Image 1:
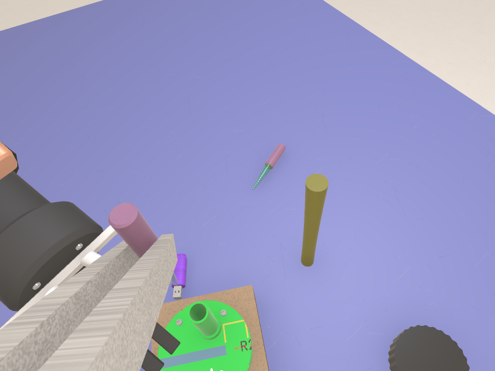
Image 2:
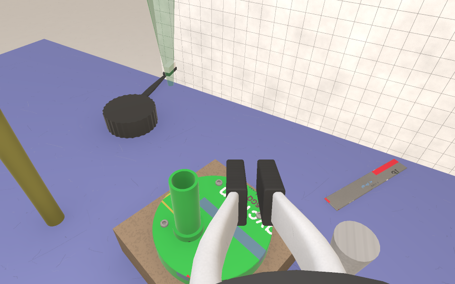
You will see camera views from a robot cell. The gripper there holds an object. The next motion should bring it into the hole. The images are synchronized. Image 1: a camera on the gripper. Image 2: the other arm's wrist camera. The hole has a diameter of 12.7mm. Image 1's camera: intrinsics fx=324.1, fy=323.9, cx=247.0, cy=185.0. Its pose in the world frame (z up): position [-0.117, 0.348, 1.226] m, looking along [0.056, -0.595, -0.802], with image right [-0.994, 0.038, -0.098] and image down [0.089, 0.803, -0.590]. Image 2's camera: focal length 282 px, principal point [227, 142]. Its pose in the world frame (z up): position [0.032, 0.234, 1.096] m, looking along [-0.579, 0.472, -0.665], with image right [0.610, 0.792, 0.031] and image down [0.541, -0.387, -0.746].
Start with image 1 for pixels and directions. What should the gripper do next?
Move the object 0.0009 m toward the bottom of the picture. Then push it straight in.
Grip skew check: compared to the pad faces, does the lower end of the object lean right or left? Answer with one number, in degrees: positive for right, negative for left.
0
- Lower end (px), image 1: [176, 283]
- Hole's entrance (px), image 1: [198, 312]
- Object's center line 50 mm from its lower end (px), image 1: [148, 247]
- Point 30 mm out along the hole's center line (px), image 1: [188, 299]
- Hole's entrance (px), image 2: [183, 179]
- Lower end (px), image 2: [170, 84]
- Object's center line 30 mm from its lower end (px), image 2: [161, 4]
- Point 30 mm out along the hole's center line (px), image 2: [178, 137]
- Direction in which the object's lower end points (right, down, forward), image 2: [-0.03, 0.74, 0.67]
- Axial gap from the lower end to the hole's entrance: 0.0583 m
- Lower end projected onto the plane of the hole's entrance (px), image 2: [181, 180]
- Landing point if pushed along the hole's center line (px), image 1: [198, 310]
